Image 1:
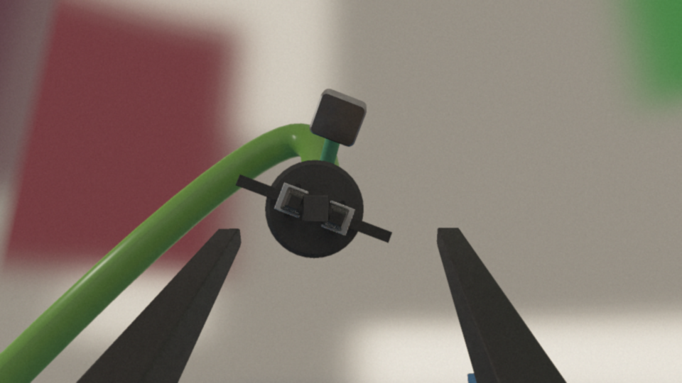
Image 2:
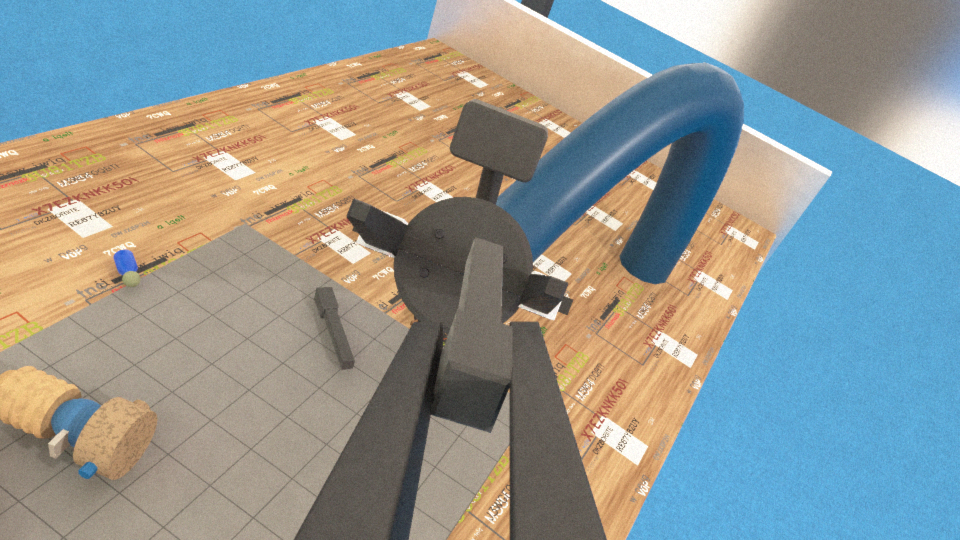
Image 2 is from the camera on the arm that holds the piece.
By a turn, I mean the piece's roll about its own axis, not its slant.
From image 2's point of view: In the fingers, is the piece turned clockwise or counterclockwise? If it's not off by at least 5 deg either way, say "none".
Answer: Clockwise
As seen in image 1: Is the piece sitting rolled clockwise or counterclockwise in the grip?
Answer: Counterclockwise
